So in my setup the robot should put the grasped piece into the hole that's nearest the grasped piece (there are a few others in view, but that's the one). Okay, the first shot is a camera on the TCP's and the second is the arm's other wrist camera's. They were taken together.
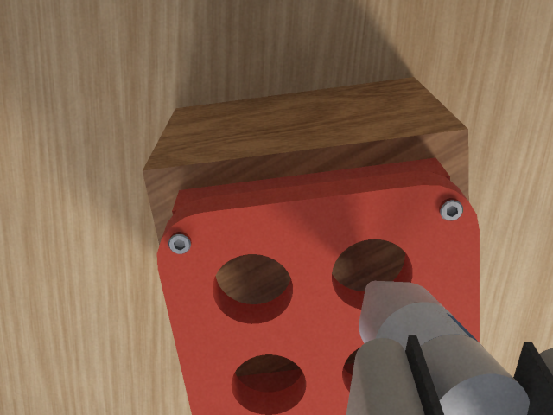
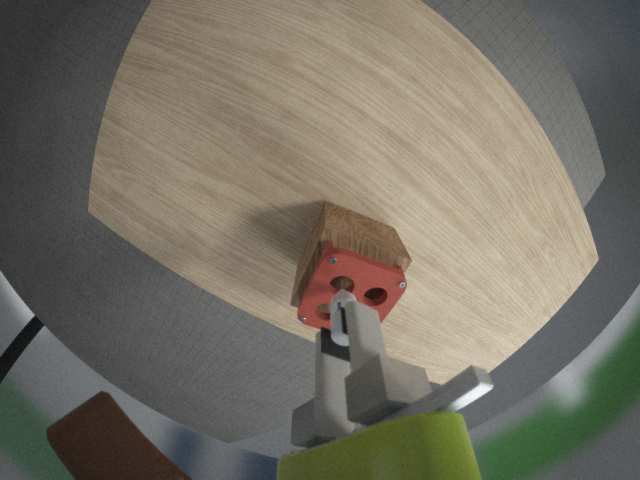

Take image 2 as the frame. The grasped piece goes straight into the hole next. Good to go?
Not yet. Tilt the grasped piece's rear end 11° to the far side, pivoting on its tip. Then guide it straight in.
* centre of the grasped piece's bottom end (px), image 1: (374, 289)
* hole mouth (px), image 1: (372, 275)
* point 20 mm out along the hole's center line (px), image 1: (390, 334)
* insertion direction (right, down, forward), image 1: [-0.01, -0.40, 0.92]
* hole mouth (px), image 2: (341, 286)
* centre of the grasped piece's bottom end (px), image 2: (342, 291)
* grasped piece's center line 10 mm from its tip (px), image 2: (343, 299)
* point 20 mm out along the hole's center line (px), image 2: (343, 308)
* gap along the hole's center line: 4.5 mm
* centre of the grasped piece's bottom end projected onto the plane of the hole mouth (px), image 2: (342, 287)
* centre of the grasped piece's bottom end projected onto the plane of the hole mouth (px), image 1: (370, 277)
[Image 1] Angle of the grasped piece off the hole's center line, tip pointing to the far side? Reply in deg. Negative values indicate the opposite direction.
+3
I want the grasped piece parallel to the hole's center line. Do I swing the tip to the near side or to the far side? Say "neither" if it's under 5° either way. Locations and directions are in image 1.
neither
